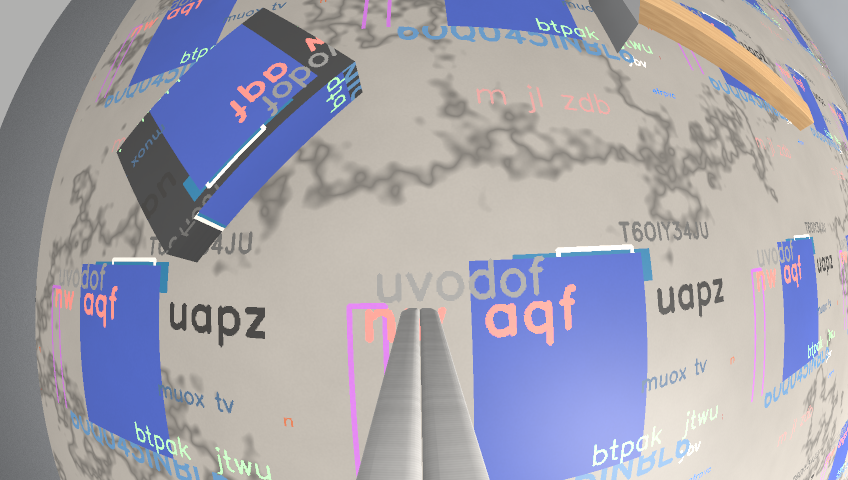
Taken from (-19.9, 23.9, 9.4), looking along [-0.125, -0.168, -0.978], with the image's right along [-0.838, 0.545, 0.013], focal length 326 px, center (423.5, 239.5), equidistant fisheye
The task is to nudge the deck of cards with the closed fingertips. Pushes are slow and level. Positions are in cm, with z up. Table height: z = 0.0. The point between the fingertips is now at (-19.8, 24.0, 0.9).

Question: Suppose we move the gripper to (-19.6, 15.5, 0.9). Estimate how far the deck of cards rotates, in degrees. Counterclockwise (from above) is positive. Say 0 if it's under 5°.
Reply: 18

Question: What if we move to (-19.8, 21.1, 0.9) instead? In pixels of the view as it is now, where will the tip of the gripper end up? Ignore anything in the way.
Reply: (362, 223)

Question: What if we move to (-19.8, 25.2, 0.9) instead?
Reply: (443, 349)
